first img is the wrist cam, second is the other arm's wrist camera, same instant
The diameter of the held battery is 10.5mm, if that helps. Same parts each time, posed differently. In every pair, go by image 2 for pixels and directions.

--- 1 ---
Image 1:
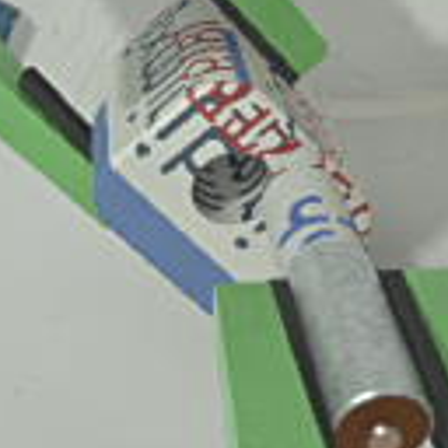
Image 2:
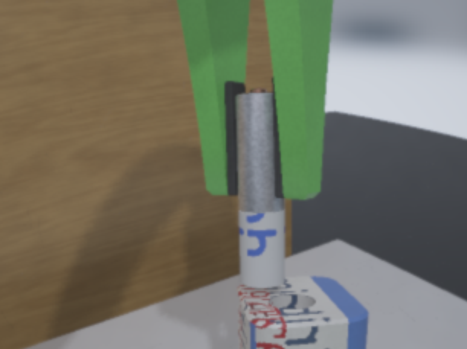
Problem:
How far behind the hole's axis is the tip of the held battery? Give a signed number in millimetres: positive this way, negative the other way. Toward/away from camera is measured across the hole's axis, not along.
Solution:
4.6
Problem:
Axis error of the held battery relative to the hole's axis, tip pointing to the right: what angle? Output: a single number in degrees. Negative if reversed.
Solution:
0
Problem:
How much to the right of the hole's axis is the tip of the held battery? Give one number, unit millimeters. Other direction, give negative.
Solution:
-7.0
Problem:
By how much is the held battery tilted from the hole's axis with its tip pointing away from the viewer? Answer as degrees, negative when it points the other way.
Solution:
0

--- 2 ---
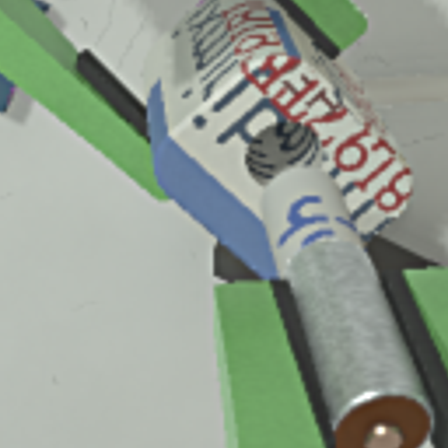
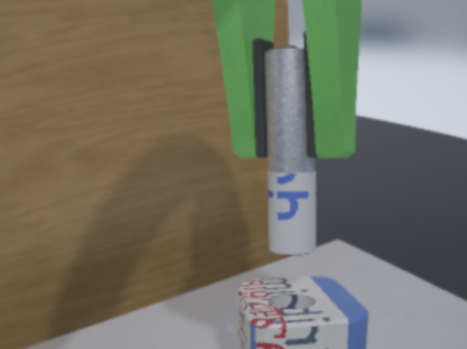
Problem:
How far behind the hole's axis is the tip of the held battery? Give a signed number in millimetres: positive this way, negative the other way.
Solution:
0.0
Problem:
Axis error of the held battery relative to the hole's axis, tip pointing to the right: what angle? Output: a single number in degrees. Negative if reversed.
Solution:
0
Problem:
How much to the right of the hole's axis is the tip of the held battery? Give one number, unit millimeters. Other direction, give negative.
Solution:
0.0
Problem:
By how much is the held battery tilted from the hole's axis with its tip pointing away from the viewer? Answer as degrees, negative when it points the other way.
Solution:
0
